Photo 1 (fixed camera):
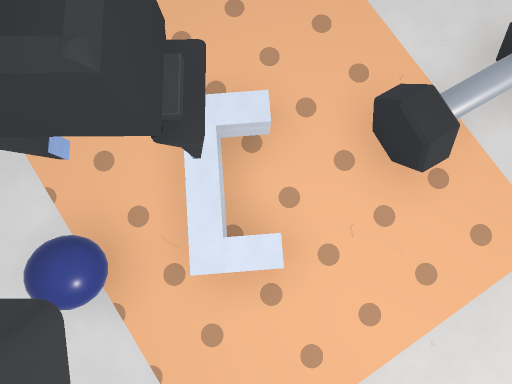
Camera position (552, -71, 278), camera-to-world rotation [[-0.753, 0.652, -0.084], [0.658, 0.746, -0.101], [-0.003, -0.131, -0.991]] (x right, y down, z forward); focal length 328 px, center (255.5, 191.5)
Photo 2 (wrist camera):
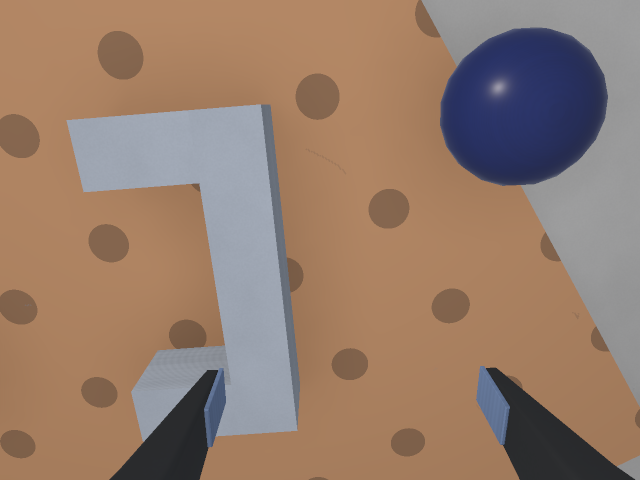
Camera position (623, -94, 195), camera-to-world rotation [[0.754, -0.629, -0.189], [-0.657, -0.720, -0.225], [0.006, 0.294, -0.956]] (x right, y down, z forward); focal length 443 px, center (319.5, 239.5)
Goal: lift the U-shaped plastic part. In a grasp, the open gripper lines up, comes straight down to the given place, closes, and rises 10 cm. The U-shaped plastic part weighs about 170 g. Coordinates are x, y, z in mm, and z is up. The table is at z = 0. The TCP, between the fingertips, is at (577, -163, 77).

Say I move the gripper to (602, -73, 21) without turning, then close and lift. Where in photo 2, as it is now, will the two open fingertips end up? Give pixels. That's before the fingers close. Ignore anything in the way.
(133, 99) and (341, 98)

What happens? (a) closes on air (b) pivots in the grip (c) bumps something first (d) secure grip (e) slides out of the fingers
c

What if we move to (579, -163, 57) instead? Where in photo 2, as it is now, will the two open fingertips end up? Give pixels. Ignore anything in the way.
(240, 346) and (461, 345)

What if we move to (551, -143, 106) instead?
(68, 462) and (384, 460)

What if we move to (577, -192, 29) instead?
(295, 360) and (477, 359)

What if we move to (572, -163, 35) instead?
(237, 327) and (430, 326)
